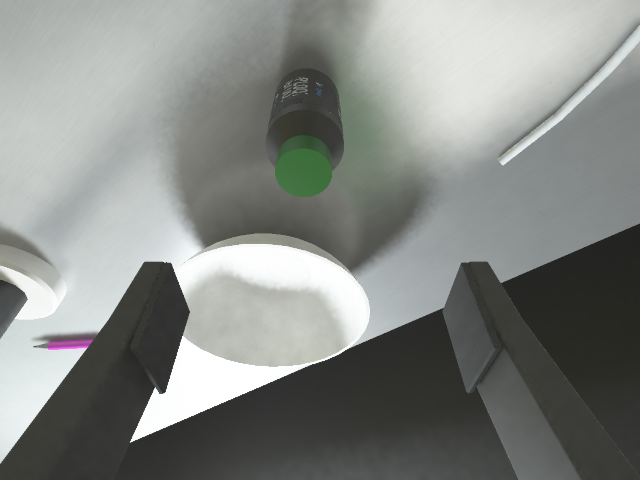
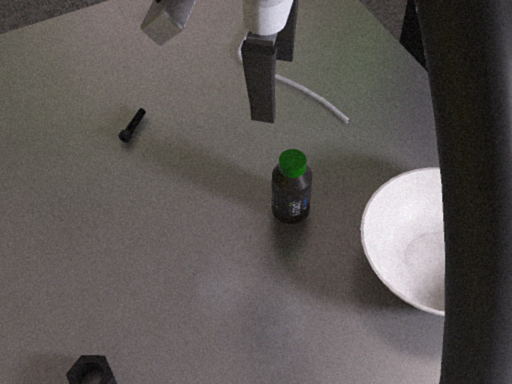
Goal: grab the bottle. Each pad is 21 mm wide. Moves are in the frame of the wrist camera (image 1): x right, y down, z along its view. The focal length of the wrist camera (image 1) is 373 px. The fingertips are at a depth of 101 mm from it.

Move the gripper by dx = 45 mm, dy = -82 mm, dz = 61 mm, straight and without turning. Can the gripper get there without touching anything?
Yes.

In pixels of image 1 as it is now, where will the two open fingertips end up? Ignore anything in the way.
(336, 80) and (503, 81)

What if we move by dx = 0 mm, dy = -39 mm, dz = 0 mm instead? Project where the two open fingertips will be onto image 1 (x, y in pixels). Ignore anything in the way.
(181, 143) and (450, 144)
